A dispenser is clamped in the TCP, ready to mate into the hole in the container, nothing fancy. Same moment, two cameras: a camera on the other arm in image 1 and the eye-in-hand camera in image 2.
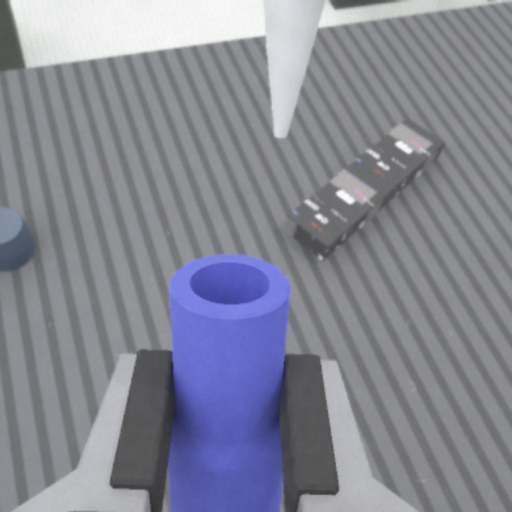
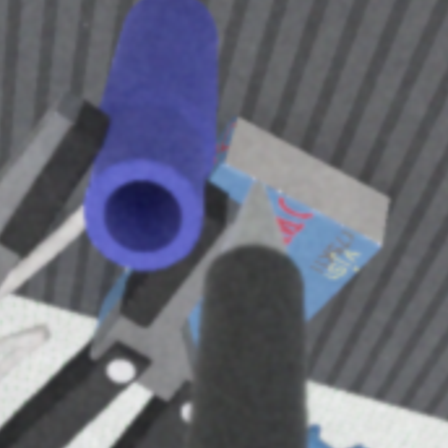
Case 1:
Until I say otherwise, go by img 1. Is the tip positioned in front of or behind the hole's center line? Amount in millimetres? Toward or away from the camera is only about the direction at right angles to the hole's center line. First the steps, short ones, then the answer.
Img 1: tip at [280, 135], hole at [230, 282]
Img 2: tip at [257, 188], hole at [142, 217]
Let g be the gap along the axis, d the offset away from img 1's camera, and s the offset to the right in img 1
s ≈ 6.4 mm
In img 1 it looks 22.7 mm out along the axis: 0.85 g + 0.52 d - 0.02 s = 22.7
In img 2 it looks -6.1 mm out along the axis: 0.4 g - 0.82 d + 0.41 s = -6.1
Solving: g = 15.7 mm, d = 18.3 mm
So: Behind, 18.3 mm

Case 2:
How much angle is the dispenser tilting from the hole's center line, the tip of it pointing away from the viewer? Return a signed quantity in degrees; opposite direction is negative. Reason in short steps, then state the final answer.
Tip at [280, 135]
10 mm back along its center line: [287, 68]
If it were straight, that would be at [285, 66]
The difference has a component of 1.6 px toward the viewer
At about 1.48 px/mm, that's 1.6 / 1.48 = 1.1 mm
Its back end leans asin(1.1 / 10) = 6° that way, so its tip points away from the viewer
So: 6
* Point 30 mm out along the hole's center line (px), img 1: [234, 56]
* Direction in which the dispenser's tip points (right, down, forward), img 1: [-0.04, 0.77, 0.64]
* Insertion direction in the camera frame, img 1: [-0.02, 0.83, 0.55]
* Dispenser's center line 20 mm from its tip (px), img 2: [254, 270]
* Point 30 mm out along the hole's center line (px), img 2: [127, 314]
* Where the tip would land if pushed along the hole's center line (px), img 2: [255, 146]
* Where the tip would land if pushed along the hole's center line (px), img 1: [274, 227]
